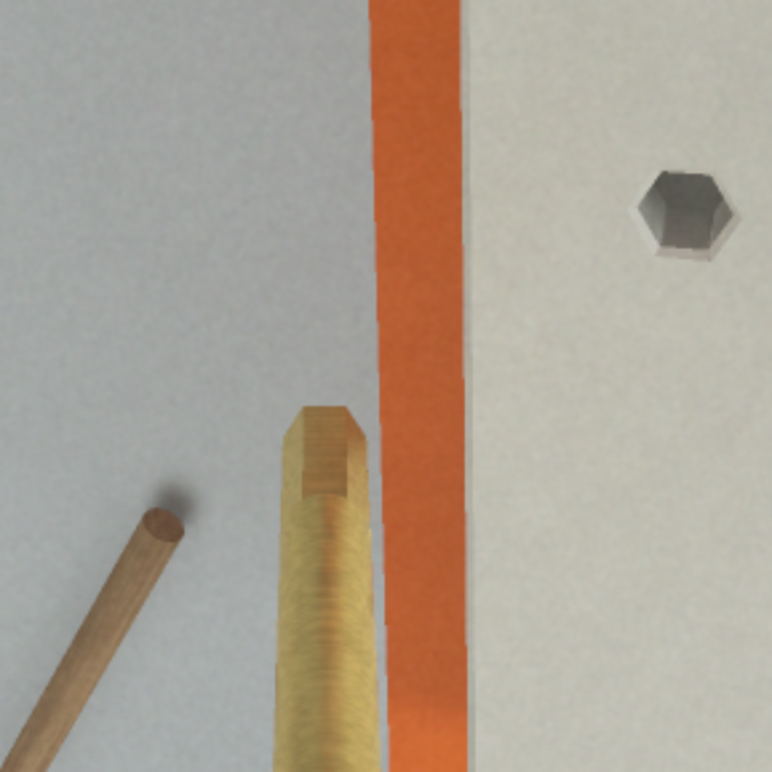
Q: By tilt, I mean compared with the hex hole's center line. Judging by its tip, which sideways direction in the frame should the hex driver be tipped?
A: Right
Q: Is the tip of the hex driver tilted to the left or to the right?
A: The tip is tilted to the left.
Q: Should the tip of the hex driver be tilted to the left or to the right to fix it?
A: The tip should be tilted to the right.
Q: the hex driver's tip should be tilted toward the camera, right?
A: yes
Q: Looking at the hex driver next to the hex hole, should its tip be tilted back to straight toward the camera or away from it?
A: Its tip should be tilted back toward the camera.
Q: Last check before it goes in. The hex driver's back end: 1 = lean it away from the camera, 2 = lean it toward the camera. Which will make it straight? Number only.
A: 1
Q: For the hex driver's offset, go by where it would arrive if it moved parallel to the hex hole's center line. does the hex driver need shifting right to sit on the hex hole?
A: yes
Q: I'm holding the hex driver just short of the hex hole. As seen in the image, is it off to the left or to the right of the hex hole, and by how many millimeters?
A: To the left, 15.6 mm
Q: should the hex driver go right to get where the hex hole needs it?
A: yes
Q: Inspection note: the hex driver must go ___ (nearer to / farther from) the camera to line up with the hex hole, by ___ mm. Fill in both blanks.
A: Nearer to, 17.8 mm
